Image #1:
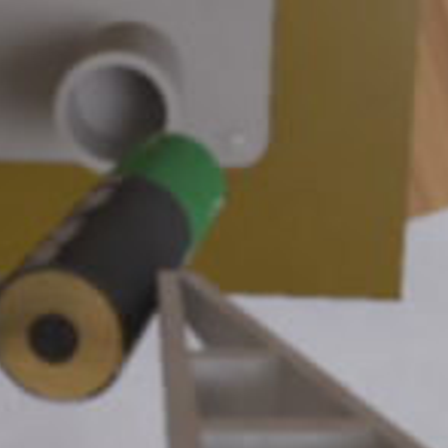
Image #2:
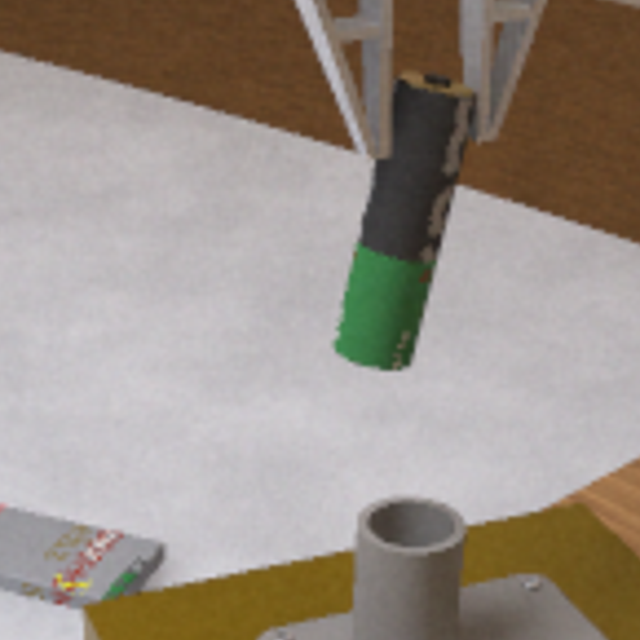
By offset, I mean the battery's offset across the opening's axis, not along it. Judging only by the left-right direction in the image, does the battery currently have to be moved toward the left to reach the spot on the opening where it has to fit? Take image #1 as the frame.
Yes
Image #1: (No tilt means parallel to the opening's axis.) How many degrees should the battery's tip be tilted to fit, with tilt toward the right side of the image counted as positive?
-11°
